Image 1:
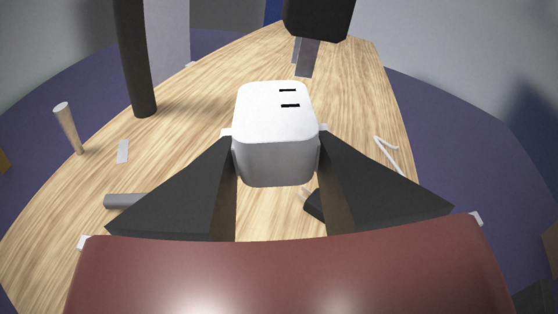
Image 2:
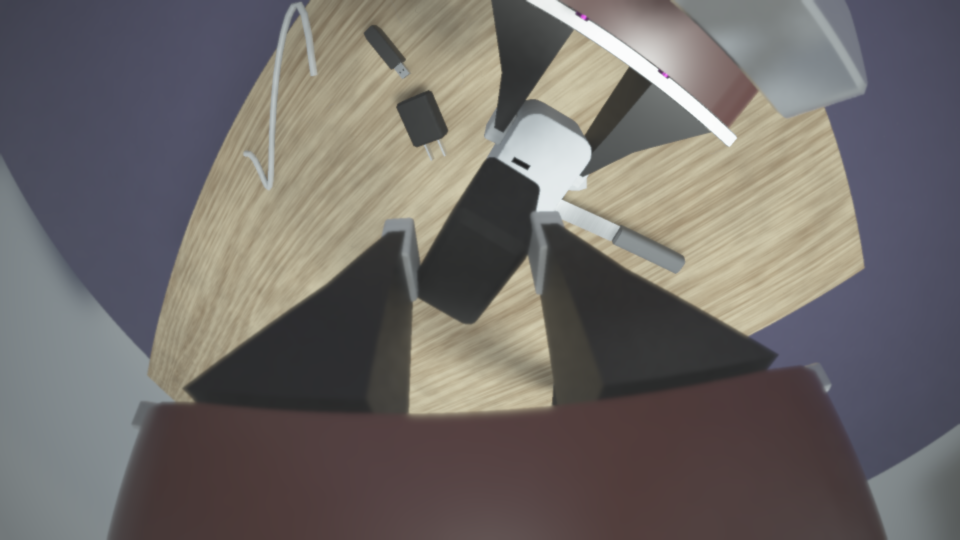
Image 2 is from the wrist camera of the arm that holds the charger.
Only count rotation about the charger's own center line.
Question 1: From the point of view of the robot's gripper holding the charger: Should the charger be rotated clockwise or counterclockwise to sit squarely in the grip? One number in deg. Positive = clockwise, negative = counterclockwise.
-31
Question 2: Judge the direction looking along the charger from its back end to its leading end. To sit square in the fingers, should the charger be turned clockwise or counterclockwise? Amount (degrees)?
counterclockwise, 31°
